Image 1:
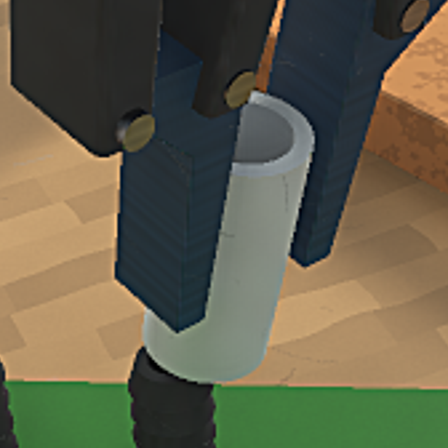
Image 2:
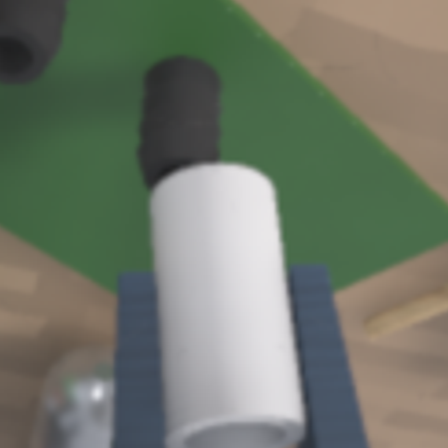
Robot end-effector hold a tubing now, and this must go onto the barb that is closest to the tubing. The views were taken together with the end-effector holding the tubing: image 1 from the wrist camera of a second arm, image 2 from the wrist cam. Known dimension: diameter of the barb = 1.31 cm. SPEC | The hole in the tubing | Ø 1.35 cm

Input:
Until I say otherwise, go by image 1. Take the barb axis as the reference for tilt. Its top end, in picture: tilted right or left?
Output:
right
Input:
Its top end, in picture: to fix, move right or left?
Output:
left
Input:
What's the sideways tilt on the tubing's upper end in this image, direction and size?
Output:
Right, 10°
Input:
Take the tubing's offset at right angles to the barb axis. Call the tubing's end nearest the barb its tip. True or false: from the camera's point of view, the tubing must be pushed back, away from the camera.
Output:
False
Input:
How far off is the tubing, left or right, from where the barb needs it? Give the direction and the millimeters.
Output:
5.3 mm right
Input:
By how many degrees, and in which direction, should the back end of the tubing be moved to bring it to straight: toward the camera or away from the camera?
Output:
2°, away from the camera
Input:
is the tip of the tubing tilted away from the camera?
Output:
yes
